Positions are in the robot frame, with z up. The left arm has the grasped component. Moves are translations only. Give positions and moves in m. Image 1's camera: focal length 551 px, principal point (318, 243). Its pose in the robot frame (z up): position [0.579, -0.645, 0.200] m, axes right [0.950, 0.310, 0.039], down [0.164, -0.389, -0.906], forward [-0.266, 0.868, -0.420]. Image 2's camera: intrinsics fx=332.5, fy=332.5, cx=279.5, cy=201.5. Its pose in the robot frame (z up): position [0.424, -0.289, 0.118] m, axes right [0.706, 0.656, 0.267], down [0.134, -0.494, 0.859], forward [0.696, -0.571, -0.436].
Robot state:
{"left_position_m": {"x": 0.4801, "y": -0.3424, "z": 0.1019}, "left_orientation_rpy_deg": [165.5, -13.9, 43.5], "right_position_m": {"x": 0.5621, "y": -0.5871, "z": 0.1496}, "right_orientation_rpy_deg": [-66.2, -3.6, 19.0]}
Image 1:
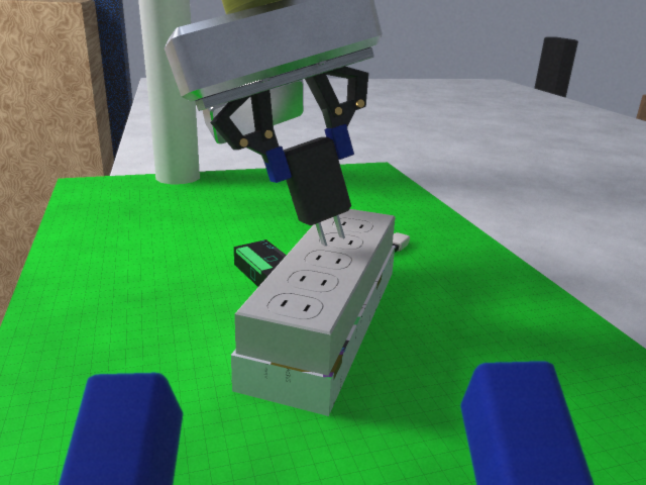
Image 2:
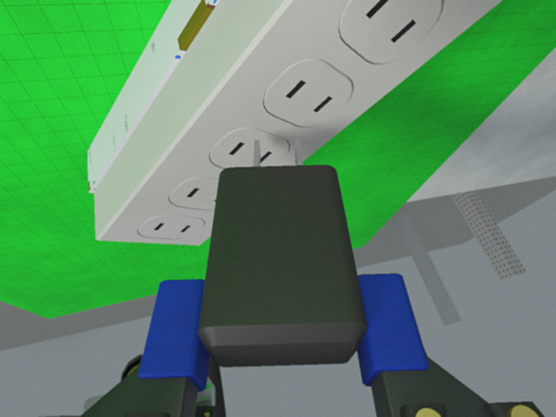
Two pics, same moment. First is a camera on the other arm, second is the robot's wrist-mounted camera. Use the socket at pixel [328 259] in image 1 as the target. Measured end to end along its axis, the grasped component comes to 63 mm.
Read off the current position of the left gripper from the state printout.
{"x": 0.4801, "y": -0.3424, "z": 0.1019}
